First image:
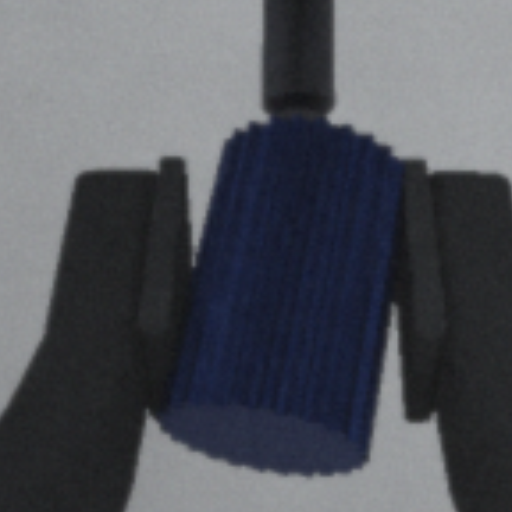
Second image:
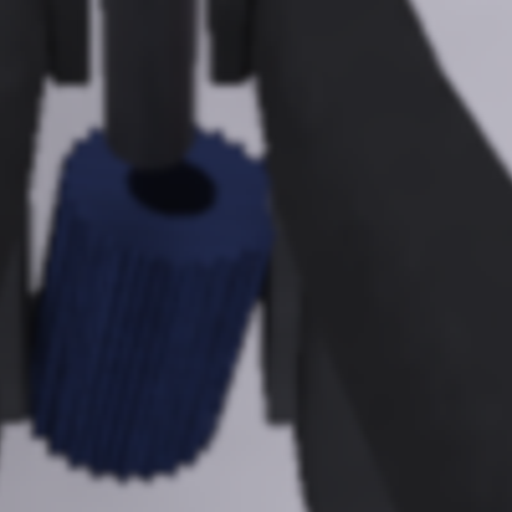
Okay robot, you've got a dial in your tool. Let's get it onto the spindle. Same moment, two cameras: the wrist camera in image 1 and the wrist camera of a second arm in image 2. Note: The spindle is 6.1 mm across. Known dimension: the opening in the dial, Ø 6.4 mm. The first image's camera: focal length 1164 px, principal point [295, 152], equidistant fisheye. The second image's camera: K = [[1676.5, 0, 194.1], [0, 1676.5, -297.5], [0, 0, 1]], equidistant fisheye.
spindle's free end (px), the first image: [298, 117]
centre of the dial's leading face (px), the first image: [316, 170]
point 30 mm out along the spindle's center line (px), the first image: [296, 492]
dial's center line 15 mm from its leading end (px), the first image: [282, 341]
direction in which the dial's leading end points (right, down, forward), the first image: [0.18, -0.84, 0.52]
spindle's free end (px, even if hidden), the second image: [150, 141]
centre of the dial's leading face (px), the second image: [172, 186]
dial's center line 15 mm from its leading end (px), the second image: [136, 336]
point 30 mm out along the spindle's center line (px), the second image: [152, 374]
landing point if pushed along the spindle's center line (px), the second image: [172, 144]
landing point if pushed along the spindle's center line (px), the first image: [316, 116]
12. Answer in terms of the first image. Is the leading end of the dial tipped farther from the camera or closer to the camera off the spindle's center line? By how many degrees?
12° farther
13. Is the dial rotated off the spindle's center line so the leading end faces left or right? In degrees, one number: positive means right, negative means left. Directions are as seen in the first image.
10
